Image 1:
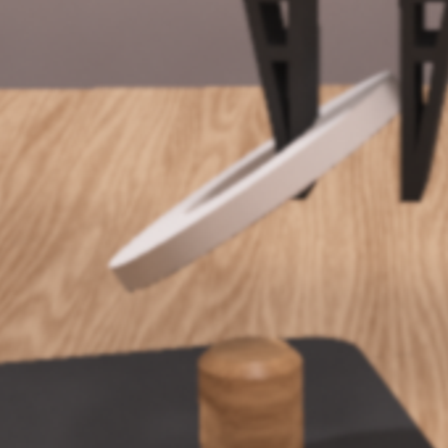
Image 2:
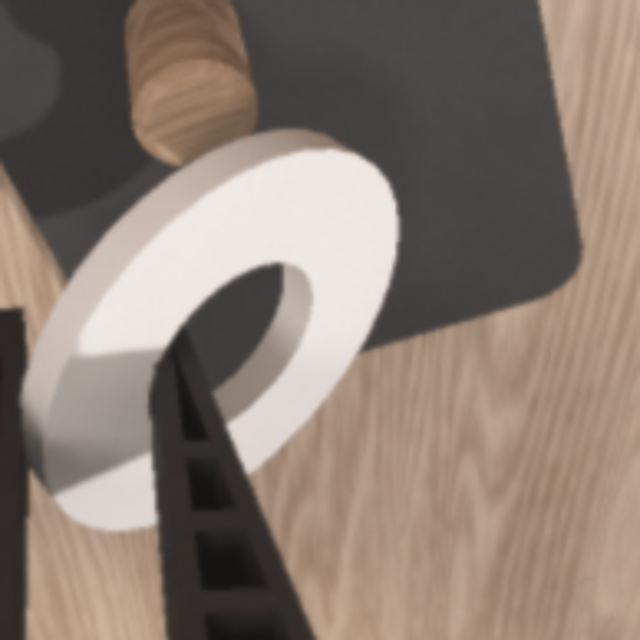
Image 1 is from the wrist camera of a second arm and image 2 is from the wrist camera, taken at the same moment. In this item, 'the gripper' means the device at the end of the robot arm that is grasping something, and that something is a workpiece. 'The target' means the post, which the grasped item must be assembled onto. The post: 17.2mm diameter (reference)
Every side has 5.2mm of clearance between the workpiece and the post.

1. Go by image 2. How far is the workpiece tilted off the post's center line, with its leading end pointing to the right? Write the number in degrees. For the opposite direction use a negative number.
-33
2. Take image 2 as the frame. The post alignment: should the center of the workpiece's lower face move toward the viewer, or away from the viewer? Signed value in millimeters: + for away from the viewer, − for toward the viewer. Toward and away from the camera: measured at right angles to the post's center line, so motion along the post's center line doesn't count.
-17
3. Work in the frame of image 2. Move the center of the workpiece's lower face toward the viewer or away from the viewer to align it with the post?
toward
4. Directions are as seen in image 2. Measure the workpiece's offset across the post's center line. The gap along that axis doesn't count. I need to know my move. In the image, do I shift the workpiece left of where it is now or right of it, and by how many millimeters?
Right of it, 3 mm
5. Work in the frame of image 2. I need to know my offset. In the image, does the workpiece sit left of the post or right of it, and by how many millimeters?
Left of it, 3 mm
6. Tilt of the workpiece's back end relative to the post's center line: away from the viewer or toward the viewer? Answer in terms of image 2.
away
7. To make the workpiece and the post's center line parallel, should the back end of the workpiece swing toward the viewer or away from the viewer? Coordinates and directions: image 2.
toward
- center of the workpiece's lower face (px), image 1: (266, 194)
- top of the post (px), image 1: (249, 349)
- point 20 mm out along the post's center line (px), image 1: (246, 234)
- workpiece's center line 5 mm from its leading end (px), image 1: (250, 170)
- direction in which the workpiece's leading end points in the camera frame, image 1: [0.57, 0.82, 0.09]
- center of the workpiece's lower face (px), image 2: (205, 329)
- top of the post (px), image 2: (196, 122)
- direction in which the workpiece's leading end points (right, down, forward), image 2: [-0.57, -0.54, 0.62]
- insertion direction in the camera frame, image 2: [-0.01, -0.65, 0.76]
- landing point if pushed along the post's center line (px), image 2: (190, 225)
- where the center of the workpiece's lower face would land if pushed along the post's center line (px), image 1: (269, 315)
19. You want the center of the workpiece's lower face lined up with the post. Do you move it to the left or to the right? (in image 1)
left
